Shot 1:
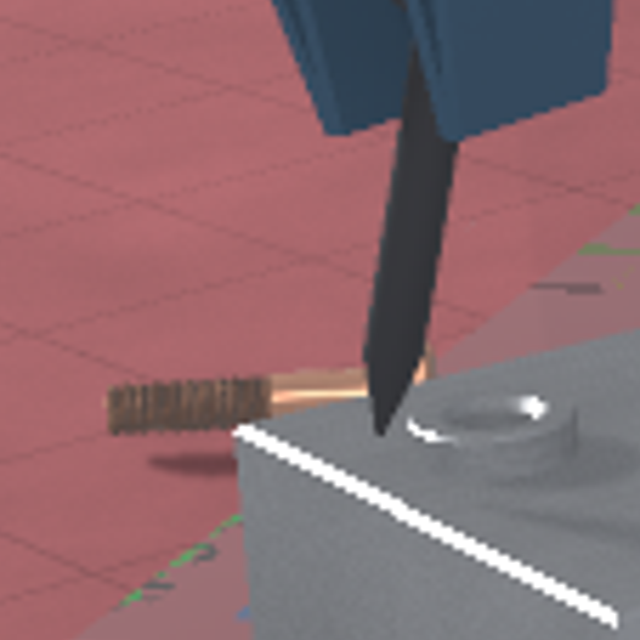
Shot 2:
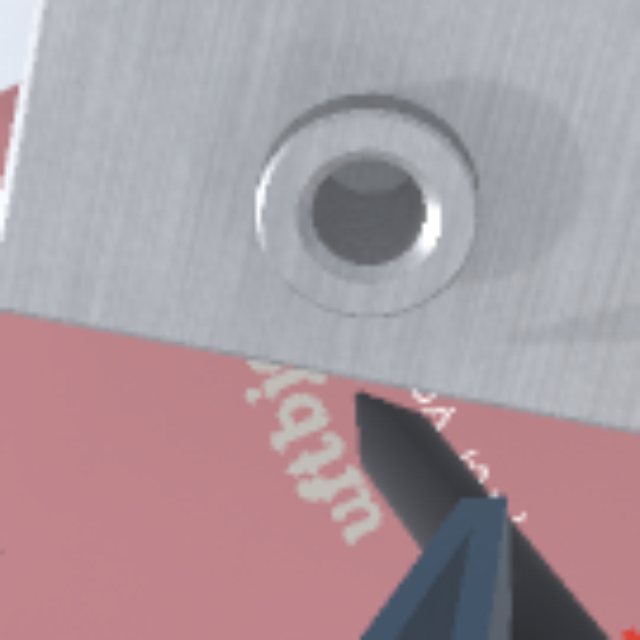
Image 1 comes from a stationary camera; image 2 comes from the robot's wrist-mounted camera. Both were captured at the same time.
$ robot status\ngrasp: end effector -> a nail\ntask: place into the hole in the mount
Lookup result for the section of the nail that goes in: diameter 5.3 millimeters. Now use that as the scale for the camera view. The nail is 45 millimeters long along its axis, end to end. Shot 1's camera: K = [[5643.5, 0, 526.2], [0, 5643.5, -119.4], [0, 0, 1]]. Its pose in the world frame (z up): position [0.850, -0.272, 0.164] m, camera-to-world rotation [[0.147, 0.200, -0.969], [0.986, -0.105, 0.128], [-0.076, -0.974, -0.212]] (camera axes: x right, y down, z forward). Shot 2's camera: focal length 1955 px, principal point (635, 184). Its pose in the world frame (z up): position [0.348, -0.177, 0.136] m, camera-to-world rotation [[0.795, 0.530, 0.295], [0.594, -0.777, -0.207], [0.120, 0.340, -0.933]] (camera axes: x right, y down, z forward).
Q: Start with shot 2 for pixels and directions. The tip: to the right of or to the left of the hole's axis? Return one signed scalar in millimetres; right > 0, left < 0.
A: -0.3
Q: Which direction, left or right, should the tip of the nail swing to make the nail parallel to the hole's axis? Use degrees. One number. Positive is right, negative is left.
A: 19
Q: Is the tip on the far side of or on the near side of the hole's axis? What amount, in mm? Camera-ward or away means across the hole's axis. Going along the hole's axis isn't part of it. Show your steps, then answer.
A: Shot 2: tip at (359, 396), hole at (369, 217)
Shot 1: tip at (379, 433), hole at (492, 412)
Let g be the gap along the axis, d the offset away from shot 2's camera, and s the offset to the right in shot 2
s ≈ -0.3 mm
In shot 2 it looks 12.2 mm out along the axis: 0.36 g + 0.93 d = 12.2
In shot 1 it looks -1.0 mm out along the axis: 0.95 g - 0.19 d - 0.23 s = -1.0
Solving: g = 1.4 mm, d = 12.6 mm
Answer: 12.6 mm to the far side
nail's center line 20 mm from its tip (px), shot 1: (412, 236)
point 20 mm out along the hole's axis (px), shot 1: (474, 195)
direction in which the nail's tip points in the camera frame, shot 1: [-0.15, 0.89, 0.43]
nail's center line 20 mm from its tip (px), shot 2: (465, 533)
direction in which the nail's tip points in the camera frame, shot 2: [-0.43, -0.32, 0.84]
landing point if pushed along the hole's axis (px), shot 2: (359, 387)
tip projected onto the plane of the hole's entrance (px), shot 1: (381, 448)
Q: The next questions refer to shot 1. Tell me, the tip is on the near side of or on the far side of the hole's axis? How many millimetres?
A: 7.6 mm to the near side
